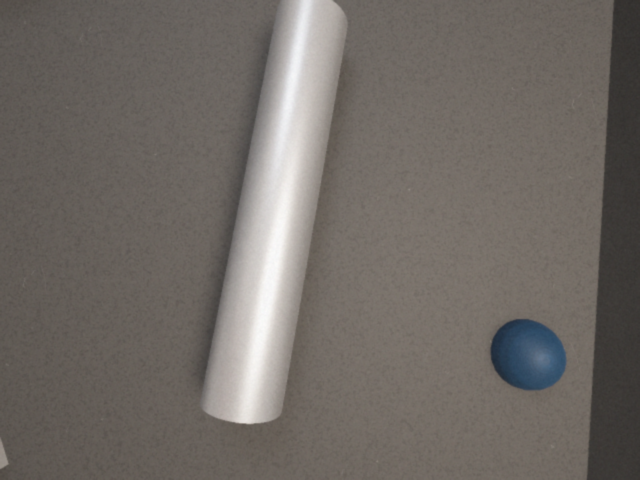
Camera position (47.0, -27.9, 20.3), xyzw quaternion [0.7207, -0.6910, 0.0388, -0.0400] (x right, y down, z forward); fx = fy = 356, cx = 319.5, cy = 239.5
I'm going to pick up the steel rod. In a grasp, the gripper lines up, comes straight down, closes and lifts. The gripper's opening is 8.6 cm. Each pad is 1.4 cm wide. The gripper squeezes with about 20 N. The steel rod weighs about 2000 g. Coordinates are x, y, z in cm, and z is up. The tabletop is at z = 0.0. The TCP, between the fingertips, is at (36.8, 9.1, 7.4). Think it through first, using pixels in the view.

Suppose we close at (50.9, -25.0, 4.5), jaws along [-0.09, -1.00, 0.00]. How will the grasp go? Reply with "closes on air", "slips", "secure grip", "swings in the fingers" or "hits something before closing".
Open fingertips: (167, 179) and (355, 203)
Their height above the table: 4.5 cm
Way in: clear.
Between the pads: nothing. They close 0.6 cm short of it.
Answer: closes on air
